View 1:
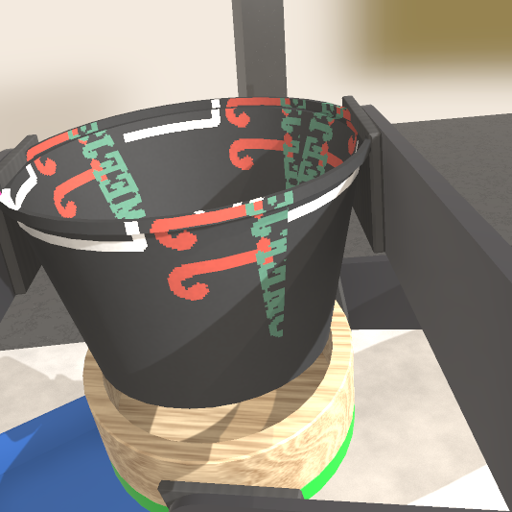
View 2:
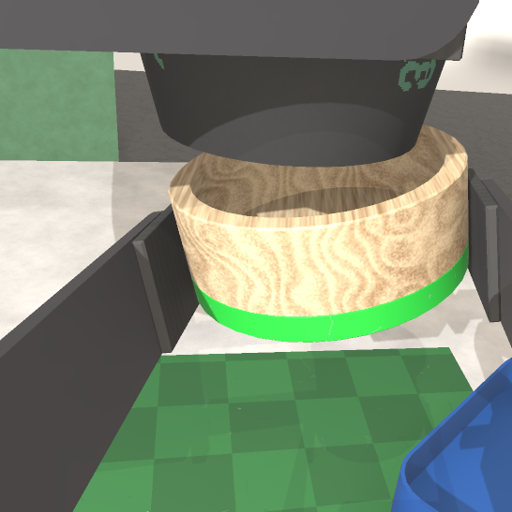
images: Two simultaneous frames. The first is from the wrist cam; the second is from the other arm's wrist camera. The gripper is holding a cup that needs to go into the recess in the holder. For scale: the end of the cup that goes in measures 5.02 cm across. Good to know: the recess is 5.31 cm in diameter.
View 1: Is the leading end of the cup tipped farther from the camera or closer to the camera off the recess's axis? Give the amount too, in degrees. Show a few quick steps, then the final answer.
If it were straight, the cup would be seen about 46° from end-on
It's seen about 57° from end-on
Its back end leans 57 - 46 = 11° farther from the camera, so its leading end points closer to the camera
Final answer: 11 degrees closer
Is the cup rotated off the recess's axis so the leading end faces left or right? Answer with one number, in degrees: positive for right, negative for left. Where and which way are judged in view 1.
-2
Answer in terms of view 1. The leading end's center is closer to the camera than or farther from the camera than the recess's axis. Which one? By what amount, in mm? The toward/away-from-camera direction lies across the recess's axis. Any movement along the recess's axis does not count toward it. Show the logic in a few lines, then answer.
View 1: leading end at (213, 330), recess at (216, 343)
View 2: leading end at (292, 126), recess at (318, 162)
Let g be the gap along the axis, d the offset away from view 1's camera, and s the offset to the right in view 1
s ≈ 0.0 mm
In view 1 it looks 3.0 mm out along the axis: 0.71 g + 0.71 d = 3.0
In view 2 it looks -4.2 mm across the axis (right is positive): 0.95 d + 0.3 s = -4.2
Solving: g = 8.6 mm, d = -4.4 mm
Final answer: 4.4 mm closer
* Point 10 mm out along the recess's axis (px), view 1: (210, 311)
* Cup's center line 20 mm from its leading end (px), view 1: (200, 247)
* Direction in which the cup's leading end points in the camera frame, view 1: [0.12, 0.91, 0.40]
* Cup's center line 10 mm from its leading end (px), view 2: (294, 75)
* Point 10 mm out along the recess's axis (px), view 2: (311, 115)
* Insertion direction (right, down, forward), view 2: [0.09, 0.86, 0.51]
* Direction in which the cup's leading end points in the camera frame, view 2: [-0.10, 0.88, 0.46]
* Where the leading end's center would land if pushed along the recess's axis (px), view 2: (298, 167)
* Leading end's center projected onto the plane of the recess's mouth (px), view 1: (219, 357)
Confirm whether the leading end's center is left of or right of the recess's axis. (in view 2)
Left
